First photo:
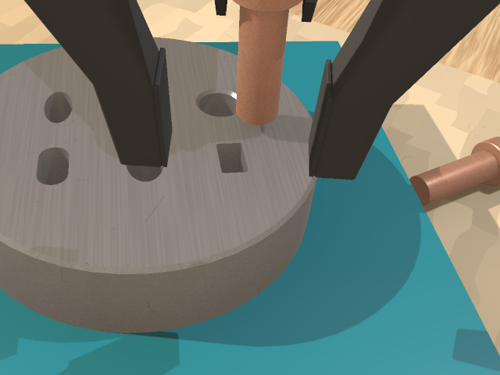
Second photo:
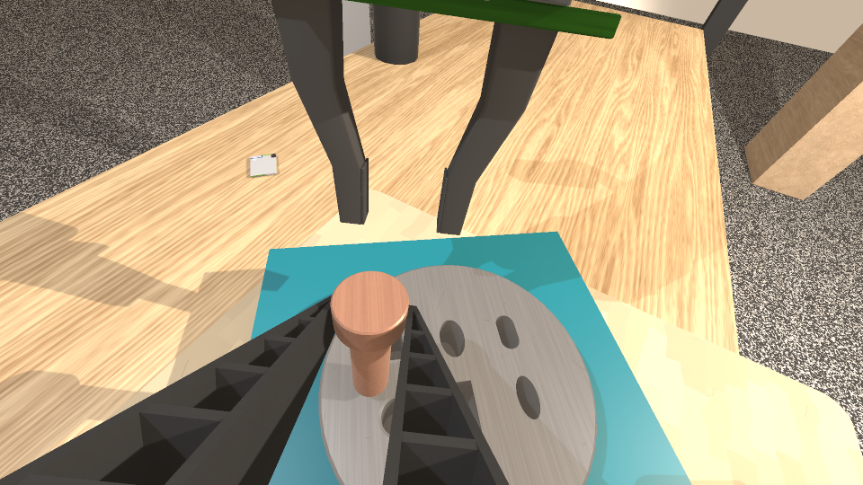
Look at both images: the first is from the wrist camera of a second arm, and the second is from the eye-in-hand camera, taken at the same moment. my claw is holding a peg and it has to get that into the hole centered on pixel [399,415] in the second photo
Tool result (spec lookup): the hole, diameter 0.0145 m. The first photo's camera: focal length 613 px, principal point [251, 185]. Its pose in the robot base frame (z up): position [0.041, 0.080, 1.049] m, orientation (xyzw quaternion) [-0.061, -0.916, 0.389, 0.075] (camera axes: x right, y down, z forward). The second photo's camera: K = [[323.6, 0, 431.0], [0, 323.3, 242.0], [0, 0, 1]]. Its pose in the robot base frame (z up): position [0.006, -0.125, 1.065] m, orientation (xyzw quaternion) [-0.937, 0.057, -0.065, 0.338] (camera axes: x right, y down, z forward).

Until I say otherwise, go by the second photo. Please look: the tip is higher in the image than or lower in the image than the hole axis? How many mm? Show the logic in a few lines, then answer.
Tip at [370, 378], hole at [399, 415]
Gap along the axis ≈ 6.3 mm
Pushed straight in, it lands at [371, 383]
Its miss has a component of 31.5 px up in the image
Scale that way ≈ 2.64 px/mm
Offset = 31.5 / 2.64 = 11.9 mm
So: 11.9 mm higher
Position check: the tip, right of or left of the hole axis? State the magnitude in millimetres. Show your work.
Tip at [370, 378], hole at [399, 415]
Gap along the axis ≈ 6.3 mm
Pushed straight in, it lands at [371, 383]
Its miss has a component of 30.4 px left
Scale that way ≈ 2.46 px/mm
Offset = 30.4 / 2.46 = 12.4 mm
So: 12.4 mm left
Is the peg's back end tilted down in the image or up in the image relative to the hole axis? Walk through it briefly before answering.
Tip at [370, 378]
50 mm back along its center line: [370, 309]
If it were straight, that would be at [360, 323]
The difference has a component of 15.0 px up in the image
At about 3.15 px/mm, that's 15.0 / 3.15 = 4.8 mm
Its back end leans asin(4.8 / 50) = 6° that way, so its tip points down in the image
So: Up
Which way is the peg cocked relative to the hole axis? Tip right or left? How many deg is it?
3 deg left
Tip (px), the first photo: [257, 110]
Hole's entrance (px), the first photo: [219, 102]
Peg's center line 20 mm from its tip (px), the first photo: [260, 61]
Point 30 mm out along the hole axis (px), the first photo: [224, 25]
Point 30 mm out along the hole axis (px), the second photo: [400, 394]
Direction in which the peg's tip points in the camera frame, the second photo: [-0.13, 0.71, 0.69]
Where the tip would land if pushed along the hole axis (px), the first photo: [255, 125]
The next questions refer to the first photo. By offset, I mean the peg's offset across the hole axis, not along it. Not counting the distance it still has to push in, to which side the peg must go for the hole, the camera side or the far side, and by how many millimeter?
To the far side, 11.2 mm.
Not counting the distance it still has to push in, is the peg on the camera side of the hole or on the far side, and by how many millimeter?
On the camera side, 11.2 mm.
